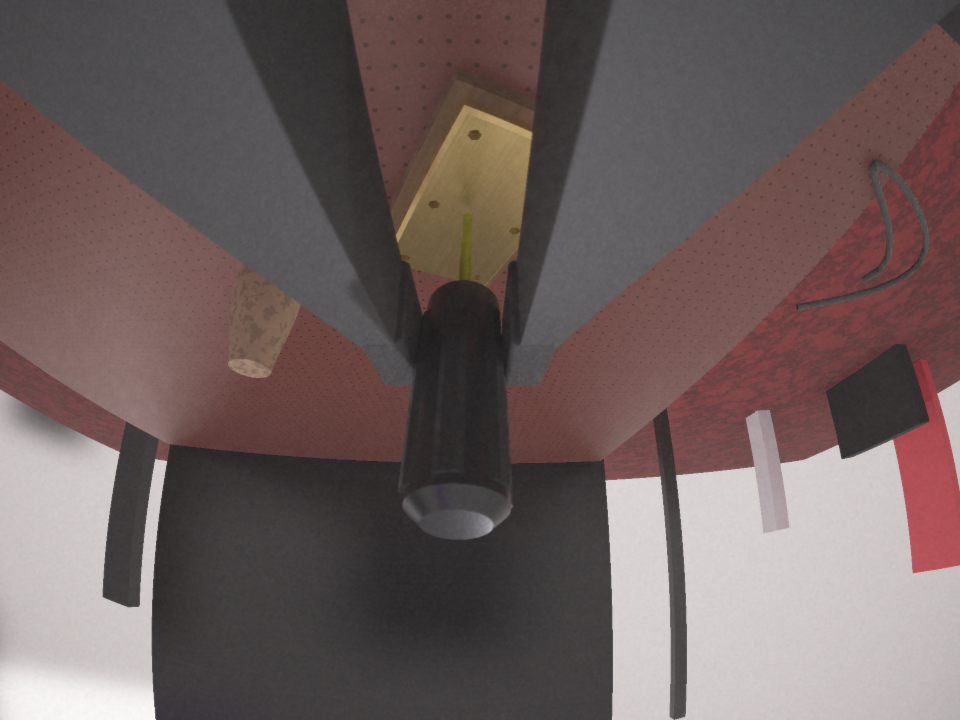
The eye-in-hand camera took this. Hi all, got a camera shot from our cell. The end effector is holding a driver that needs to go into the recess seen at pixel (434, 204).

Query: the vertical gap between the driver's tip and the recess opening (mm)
5 mm
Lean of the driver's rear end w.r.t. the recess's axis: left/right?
Left
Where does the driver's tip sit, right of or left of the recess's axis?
Right
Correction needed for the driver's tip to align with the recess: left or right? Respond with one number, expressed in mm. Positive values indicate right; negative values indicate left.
-12
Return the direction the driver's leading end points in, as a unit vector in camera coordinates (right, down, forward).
[0.00, -0.69, 0.73]
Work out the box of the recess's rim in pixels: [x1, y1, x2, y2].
[428, 200, 439, 208]
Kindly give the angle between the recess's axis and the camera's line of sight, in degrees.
44°
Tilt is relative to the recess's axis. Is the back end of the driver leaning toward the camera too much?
Yes
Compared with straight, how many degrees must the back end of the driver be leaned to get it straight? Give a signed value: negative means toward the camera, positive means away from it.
+20°
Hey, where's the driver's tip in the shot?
x=467, y=217
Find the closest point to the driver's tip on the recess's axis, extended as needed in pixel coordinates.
x=433, y=213
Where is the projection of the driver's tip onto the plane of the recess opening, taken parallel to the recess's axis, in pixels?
x=467, y=208
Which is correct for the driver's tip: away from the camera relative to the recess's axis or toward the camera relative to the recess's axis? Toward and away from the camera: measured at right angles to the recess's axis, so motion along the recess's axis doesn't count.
Away
